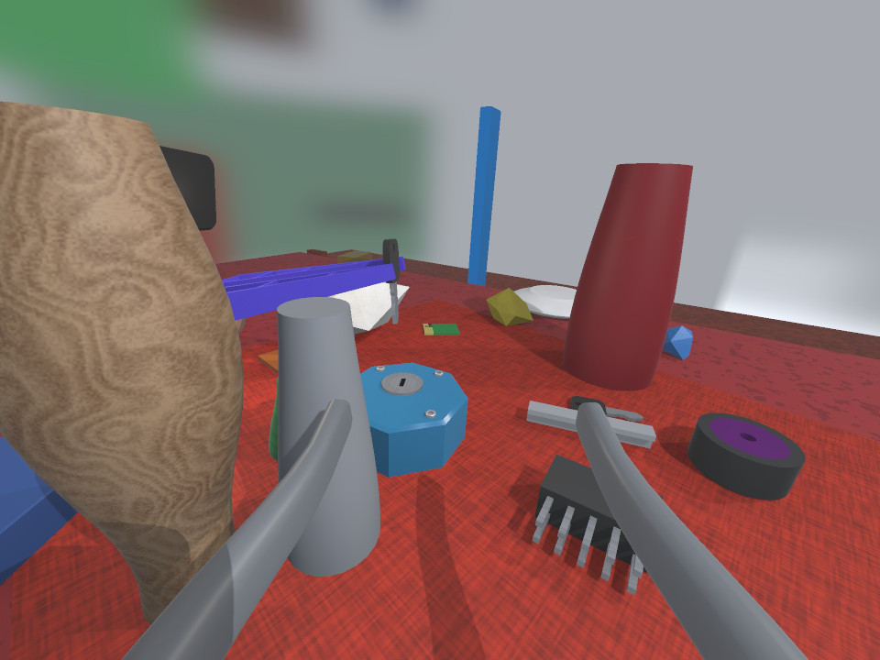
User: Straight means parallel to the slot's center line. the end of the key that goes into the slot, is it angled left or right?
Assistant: right

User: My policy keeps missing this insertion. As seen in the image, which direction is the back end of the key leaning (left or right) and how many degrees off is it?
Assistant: Left, 3 degrees

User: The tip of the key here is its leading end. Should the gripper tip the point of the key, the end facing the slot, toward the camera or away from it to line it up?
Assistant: Away from it

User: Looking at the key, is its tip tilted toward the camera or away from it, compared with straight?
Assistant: toward

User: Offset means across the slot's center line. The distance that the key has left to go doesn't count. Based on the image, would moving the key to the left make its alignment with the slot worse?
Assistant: Yes

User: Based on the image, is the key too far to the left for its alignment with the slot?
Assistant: Yes

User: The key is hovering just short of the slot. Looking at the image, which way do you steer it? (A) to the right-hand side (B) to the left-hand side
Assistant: A
